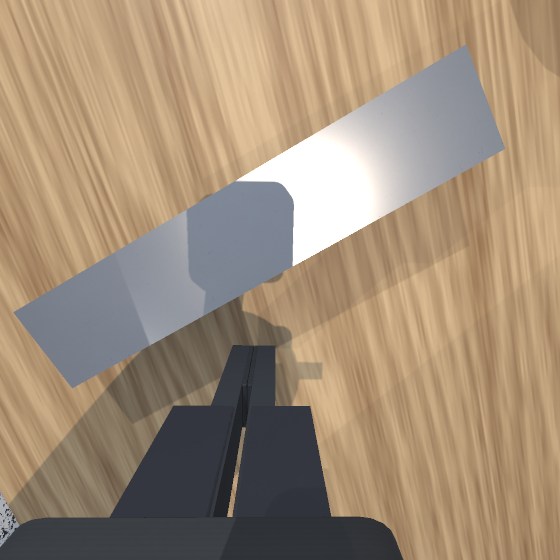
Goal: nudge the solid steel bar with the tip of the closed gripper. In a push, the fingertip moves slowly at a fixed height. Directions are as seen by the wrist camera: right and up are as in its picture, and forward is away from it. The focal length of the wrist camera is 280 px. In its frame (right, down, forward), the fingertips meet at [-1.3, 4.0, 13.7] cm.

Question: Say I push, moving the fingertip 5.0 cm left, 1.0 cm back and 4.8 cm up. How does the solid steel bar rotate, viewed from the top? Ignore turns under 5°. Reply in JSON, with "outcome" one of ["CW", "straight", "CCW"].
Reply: {"outcome": "CW"}

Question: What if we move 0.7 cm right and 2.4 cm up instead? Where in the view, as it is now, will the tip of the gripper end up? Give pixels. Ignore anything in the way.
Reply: [269, 312]

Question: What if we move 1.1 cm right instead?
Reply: [277, 363]

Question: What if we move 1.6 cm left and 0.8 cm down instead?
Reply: [221, 377]
